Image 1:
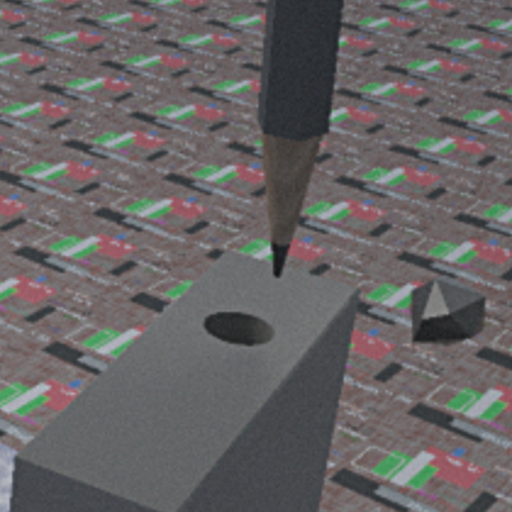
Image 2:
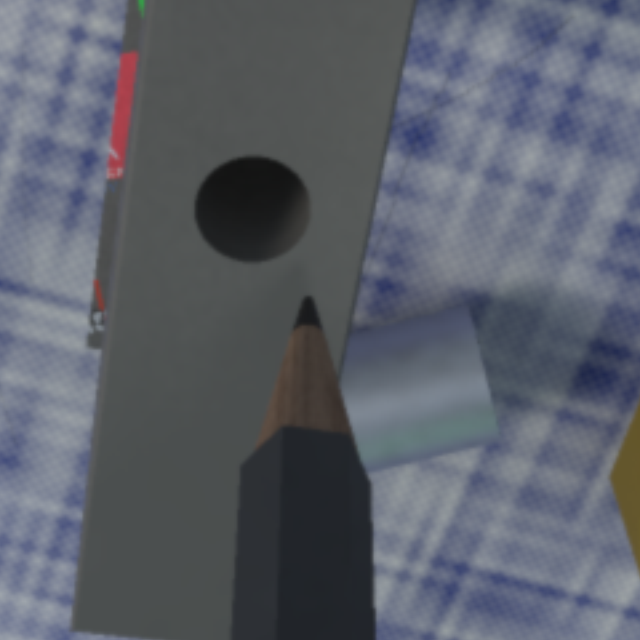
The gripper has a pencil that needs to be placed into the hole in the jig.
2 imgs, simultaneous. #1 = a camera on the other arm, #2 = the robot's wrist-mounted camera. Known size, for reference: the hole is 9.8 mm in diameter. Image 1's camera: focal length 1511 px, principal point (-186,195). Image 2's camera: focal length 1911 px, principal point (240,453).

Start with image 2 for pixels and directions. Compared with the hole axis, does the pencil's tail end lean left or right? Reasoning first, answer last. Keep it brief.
Leading end at (308,300)
30 mm back along its center line: (305,543)
If it were straight, that would be at (325,511)
The difference has a component of 21.4 px left
At about 14.9 px/mm, that's 21.4 / 14.9 = 1.4 mm
Its tail end leans asin(1.4 / 30) = 3° that way, so its leading end points right
So: left
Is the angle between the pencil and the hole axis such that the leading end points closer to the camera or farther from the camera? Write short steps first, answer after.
Leading end at (308,300)
30 mm back along its center line: (305,543)
If it were straight, that would be at (325,511)
The difference has a component of 32.4 px farther from the camera
At about 12.25 px/mm, that's 32.4 / 12.25 = 2.6 mm
Its tail end leans asin(2.6 / 30) = 5° that way, so its leading end points closer to the camera
So: closer
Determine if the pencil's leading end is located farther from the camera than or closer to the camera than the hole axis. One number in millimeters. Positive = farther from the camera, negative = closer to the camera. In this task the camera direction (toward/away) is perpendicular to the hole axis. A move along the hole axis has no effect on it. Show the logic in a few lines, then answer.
Image 2: leading end at (308,300), hole at (252,210)
Image 1: leading end at (277,275), hole at (238,328)
Let g be the gap along the axis, d the offset away from image 2's camera, and s the offset to the right in image 2
s ≈ 4.1 mm
In image 2 it looks 7.3 mm out along the axis: 0.42 g + 0.9 d - 0.03 s = 7.3
In image 1 it looks 7.9 mm out along the axis: 0.89 g - 0.46 d - 0.04 s = 7.9
Solving: g = 10.7 mm, d = 3.2 mm
So: 3.2
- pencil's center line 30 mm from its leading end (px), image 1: (297,71)
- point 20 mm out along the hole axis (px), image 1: (259,199)
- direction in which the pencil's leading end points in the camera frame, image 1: [0.06, 0.88, 0.47]
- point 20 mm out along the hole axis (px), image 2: (256,324)
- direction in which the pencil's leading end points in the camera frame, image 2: [0.04, -0.61, 0.79]
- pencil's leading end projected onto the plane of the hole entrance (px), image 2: (303,241)
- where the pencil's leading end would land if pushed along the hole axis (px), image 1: (265,344)
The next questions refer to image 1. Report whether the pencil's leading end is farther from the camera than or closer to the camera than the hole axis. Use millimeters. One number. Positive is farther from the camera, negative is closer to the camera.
-3.5
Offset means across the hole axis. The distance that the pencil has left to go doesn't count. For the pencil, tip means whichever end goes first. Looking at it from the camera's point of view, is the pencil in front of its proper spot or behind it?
front
